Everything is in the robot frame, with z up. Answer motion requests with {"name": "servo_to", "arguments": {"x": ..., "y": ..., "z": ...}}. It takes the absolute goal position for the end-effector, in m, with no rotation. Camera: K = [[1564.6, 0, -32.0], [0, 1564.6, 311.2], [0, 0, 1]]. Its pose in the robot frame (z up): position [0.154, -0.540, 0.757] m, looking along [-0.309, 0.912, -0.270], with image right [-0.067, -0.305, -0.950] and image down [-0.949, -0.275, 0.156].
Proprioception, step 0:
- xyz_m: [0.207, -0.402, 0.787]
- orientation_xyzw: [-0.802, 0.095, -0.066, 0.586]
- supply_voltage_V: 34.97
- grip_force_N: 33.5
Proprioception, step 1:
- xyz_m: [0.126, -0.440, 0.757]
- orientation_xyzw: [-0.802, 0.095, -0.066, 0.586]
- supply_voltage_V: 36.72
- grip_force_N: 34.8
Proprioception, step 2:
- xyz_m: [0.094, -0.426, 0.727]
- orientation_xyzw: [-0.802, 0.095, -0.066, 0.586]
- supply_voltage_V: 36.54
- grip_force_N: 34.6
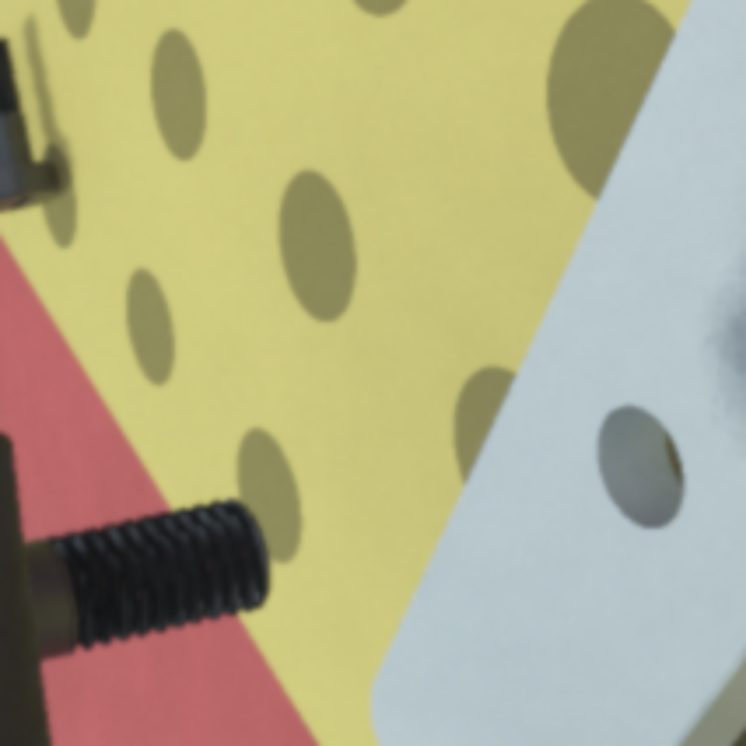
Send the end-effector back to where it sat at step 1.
{"name": "servo_to", "arguments": {"x": 0.126, "y": -0.440, "z": 0.757}}
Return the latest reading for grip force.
34.6 N
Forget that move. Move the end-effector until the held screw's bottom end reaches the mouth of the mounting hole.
{"name": "servo_to", "arguments": {"x": 0.094, "y": -0.425, "z": 0.687}}
